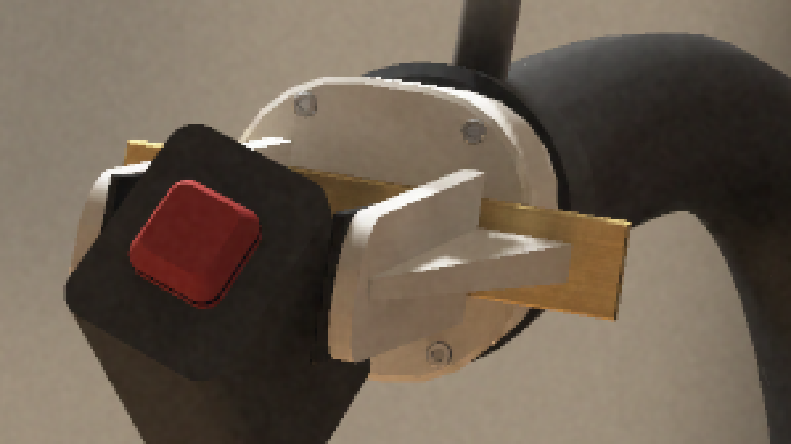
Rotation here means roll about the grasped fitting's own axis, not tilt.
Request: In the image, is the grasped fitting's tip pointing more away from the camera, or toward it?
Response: toward
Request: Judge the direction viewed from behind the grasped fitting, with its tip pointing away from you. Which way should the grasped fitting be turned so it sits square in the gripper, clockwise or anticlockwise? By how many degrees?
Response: clockwise, 19°
